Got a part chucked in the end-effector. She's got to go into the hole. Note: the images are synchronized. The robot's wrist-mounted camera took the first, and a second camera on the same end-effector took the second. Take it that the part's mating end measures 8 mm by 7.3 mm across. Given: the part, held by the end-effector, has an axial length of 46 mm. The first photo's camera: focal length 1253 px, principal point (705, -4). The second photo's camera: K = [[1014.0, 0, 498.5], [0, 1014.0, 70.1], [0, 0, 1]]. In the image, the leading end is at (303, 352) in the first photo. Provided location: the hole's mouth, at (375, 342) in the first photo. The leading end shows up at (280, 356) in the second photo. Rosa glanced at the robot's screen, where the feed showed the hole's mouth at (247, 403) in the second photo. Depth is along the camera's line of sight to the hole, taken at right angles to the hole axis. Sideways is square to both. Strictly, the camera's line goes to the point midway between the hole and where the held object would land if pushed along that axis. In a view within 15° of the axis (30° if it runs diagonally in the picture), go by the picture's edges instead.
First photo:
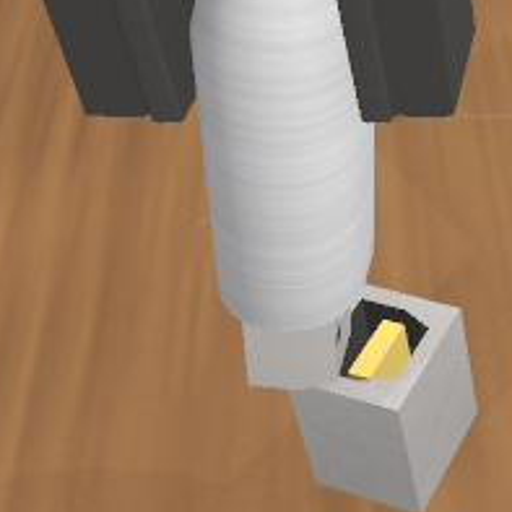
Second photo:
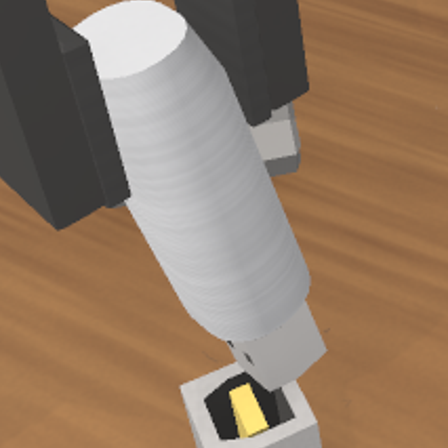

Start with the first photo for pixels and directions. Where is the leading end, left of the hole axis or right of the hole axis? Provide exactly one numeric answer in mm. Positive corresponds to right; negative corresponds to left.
-6
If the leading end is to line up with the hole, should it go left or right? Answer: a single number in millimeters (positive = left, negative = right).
-6
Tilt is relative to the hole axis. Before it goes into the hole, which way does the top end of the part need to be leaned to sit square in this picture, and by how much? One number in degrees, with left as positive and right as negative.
7°
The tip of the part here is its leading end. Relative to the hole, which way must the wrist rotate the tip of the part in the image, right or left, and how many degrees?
Right, 7 degrees
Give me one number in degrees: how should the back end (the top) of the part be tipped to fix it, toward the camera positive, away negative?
-6°
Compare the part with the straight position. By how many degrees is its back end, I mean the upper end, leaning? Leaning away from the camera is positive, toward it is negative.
-6°
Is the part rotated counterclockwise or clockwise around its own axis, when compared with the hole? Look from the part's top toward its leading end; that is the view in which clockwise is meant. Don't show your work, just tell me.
counterclockwise
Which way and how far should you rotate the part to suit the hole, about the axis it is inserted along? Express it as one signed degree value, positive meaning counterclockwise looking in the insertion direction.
-18°
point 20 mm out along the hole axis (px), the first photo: (338, 182)
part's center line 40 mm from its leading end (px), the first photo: (285, 7)
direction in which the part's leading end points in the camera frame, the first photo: [-0.16, 0.78, 0.60]
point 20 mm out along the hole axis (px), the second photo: (217, 272)
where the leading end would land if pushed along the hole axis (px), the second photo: (281, 361)
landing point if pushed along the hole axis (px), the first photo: (304, 358)
